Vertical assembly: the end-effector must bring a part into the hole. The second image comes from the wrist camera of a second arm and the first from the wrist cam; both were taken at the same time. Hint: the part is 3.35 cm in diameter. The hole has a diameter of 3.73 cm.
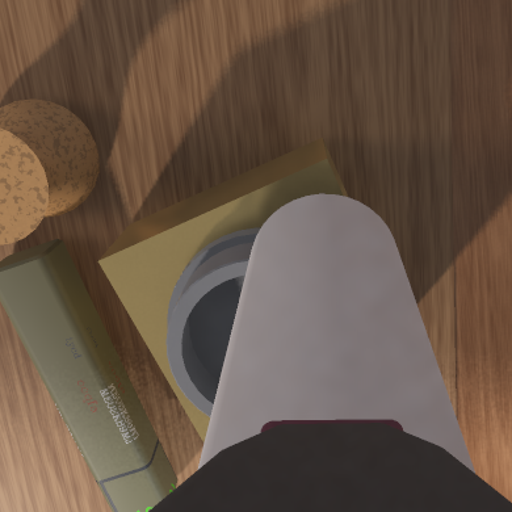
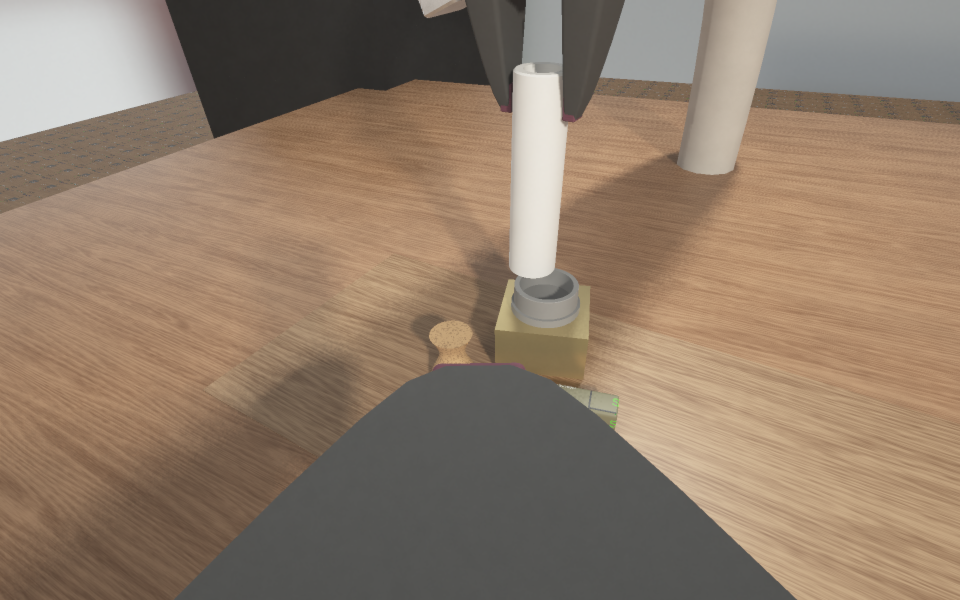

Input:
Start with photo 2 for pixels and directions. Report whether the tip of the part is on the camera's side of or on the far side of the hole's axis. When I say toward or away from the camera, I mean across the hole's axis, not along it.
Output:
Far side
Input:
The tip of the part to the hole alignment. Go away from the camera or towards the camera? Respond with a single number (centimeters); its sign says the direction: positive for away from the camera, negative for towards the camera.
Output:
-2.26
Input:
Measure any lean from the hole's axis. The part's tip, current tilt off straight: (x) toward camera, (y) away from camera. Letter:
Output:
y
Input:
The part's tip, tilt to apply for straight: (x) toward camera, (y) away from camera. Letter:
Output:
x
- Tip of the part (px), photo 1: (324, 267)
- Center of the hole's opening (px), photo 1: (261, 349)
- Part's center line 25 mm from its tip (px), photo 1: (326, 309)
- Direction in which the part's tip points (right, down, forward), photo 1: [-0.03, -0.39, 0.92]
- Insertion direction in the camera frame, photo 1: [-0.04, -0.36, 0.93]
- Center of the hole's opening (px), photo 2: (546, 283)
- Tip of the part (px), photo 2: (531, 265)
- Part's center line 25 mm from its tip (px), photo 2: (533, 235)
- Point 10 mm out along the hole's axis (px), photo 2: (547, 271)
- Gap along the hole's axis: 0.07 cm
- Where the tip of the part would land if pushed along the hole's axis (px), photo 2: (531, 266)
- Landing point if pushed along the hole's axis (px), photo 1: (324, 266)
